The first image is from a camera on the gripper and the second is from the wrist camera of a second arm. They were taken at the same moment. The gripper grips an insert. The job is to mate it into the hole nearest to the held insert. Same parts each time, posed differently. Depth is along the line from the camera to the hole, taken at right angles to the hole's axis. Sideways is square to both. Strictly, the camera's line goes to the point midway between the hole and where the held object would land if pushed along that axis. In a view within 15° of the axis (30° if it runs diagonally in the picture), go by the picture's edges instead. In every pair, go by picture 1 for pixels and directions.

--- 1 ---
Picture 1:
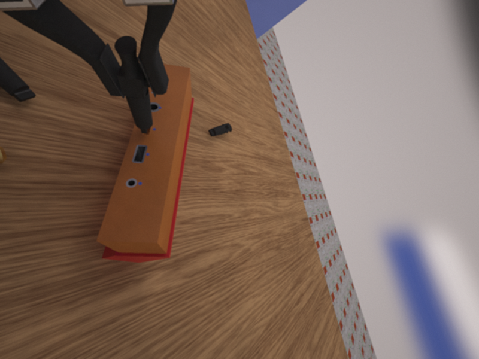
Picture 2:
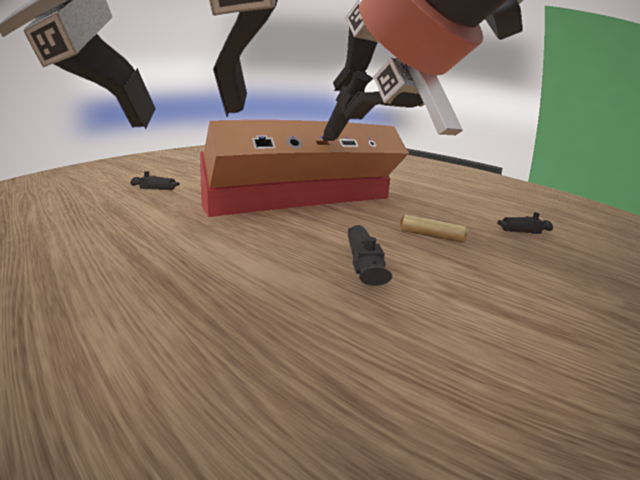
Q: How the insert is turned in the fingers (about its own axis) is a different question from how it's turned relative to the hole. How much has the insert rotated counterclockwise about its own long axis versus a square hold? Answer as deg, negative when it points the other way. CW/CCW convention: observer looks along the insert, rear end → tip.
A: 0
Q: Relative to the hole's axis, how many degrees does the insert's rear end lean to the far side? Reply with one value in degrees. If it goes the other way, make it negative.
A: -2
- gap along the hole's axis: 3.3 mm

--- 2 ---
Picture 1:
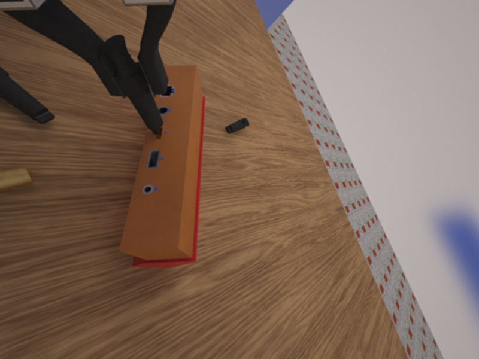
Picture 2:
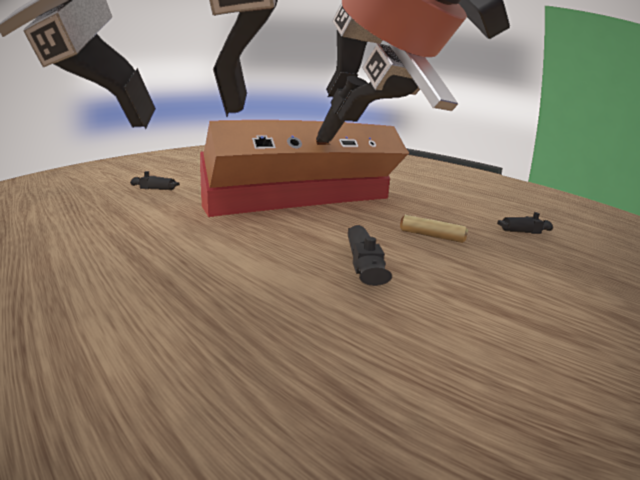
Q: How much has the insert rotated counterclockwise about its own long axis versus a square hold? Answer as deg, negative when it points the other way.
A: -4
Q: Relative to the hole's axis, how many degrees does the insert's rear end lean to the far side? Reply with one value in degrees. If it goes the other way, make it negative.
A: 1
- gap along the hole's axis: 1.9 mm

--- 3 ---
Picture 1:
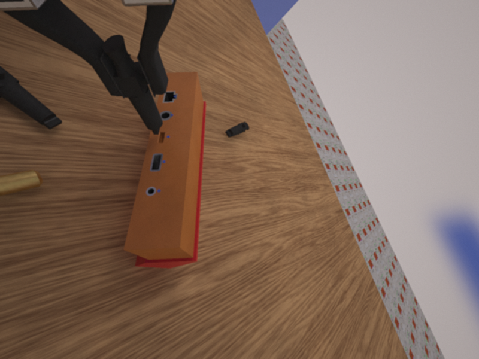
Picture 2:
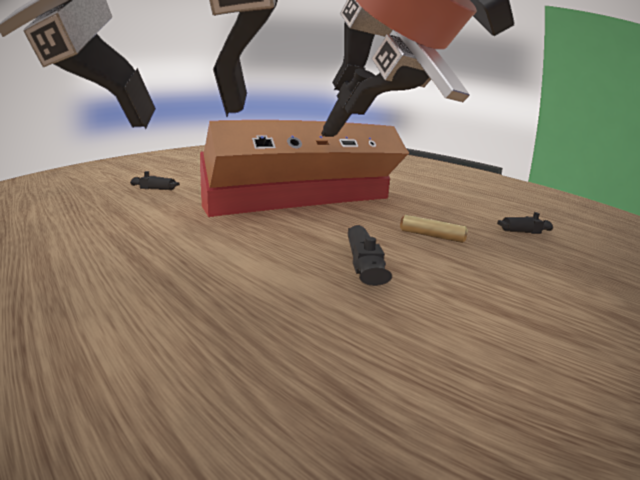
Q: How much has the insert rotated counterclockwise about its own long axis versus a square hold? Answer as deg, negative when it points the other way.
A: 0
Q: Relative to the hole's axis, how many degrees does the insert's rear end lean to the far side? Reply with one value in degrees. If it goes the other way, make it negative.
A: 0
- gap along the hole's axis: 7.9 mm
